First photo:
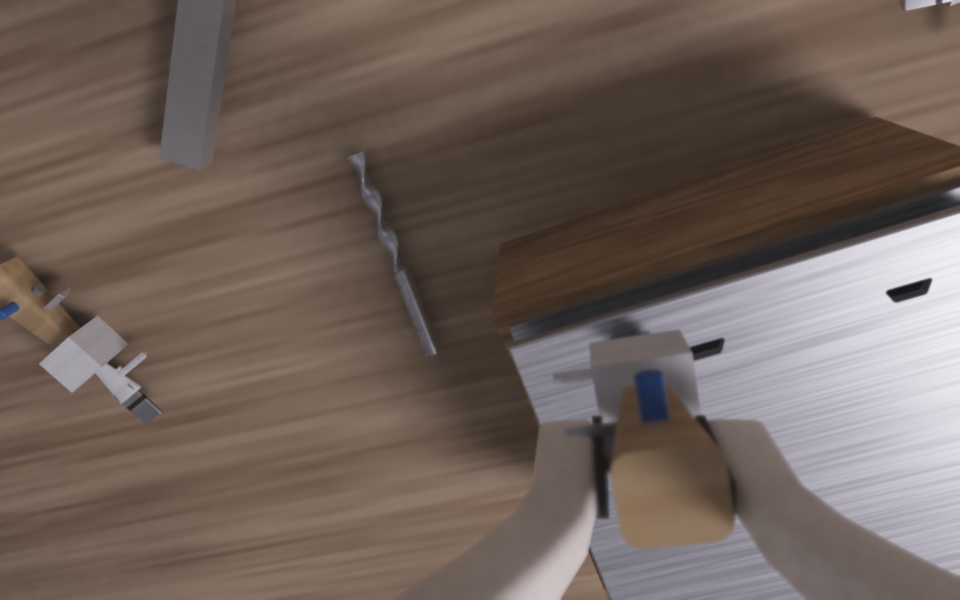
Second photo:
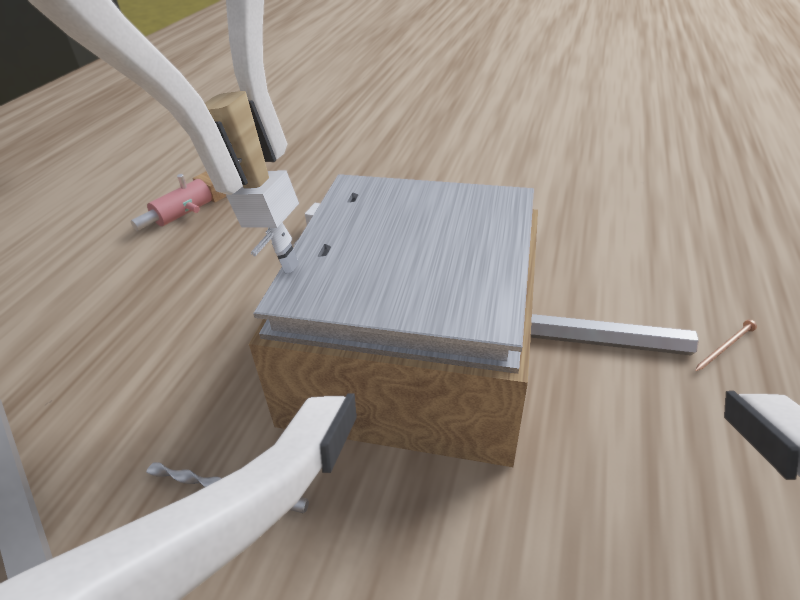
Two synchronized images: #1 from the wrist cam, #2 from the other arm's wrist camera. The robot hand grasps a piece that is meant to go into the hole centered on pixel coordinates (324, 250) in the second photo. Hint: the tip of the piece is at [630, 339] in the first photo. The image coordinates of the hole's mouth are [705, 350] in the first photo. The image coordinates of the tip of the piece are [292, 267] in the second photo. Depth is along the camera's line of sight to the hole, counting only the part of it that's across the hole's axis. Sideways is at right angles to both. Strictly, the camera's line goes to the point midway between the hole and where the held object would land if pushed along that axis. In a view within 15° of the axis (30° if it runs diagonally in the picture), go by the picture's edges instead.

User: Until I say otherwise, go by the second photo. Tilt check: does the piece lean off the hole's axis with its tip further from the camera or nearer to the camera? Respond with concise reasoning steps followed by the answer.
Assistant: If it were straight, the piece would be seen about 54° from end-on
It's seen about 59° from end-on
Its tail end leans 59 - 54 = 5° further from the camera, so its tip points nearer to the camera
Final answer: Nearer
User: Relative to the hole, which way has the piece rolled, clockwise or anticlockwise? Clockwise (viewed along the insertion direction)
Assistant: Clockwise
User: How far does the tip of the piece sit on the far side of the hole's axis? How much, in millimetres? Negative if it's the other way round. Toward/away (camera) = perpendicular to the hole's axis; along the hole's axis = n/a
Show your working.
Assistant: The second photo: tip at [292, 267], hole at [324, 250]
The first photo: tip at [630, 339], hole at [705, 350]
Let g be the gap along the axis, d the offset away from the second photo's camera, and s the offset to the right in the second photo
s ≈ -11.4 mm
In the second photo it looks -3.9 mm out along the axis: 0.82 g + 0.58 d + 0.02 s = -3.9
In the first photo it looks -10.9 mm across the axis (right is positive): 0.96 d + 0.29 s = -10.9
Solving: g = 1.1 mm, d = -7.9 mm
Final answer: -7.9
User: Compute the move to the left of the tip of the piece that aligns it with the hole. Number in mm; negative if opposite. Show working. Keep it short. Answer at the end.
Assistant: Tip at [292, 267], hole at [324, 250]
Gap along the axis ≈ 1.1 mm
Pushed straight in, it lands at [293, 269]
Its miss has a component of 34.3 px to the left
Scale that way ≈ 3.0 px/mm
Offset = 34.3 / 3.0 = 11.4 mm
Final answer: -11.4
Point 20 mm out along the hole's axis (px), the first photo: [734, 410]
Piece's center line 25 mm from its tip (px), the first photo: [643, 389]
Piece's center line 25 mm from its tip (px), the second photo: [264, 201]
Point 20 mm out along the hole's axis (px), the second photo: [316, 199]
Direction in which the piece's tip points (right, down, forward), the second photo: [0.23, 0.76, 0.60]
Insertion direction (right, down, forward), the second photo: [0.04, 0.76, 0.65]
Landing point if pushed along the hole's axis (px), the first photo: [629, 337]
